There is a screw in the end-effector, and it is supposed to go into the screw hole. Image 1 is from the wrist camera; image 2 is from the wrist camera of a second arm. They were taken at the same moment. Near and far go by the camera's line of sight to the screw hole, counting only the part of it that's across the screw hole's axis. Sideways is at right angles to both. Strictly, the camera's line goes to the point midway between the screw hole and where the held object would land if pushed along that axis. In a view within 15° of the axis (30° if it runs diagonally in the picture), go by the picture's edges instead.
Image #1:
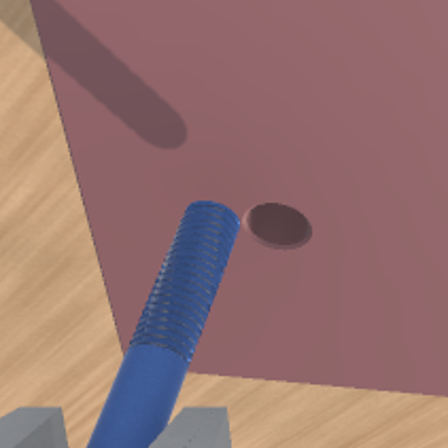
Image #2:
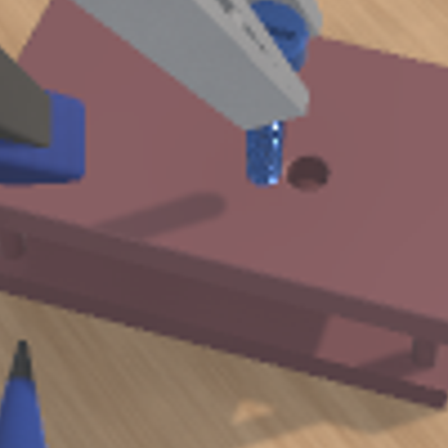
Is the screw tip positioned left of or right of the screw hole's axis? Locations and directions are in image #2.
left
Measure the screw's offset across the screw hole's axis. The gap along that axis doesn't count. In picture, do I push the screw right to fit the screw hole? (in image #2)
Yes
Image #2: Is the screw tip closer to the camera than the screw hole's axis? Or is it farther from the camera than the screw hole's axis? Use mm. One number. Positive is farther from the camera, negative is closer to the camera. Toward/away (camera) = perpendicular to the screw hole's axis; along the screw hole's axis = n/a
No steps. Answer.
-3.4
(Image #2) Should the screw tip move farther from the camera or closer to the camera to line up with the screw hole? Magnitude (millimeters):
3.4 mm farther
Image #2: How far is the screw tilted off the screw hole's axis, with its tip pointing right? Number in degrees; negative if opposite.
-3
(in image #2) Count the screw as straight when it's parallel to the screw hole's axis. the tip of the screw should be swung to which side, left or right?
right
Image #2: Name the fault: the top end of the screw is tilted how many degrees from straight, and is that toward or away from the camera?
5 degrees toward the camera
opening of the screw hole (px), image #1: (277, 226)
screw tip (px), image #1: (213, 217)
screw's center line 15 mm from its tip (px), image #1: (168, 332)
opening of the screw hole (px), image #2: (306, 172)
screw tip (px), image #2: (263, 171)
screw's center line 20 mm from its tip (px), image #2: (265, 97)
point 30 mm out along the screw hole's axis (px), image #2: (306, 46)
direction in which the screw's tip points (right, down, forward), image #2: [-0.08, 0.43, 0.90]
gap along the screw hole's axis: 4.7 mm
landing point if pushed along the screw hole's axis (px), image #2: (264, 189)
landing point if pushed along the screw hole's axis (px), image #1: (223, 186)
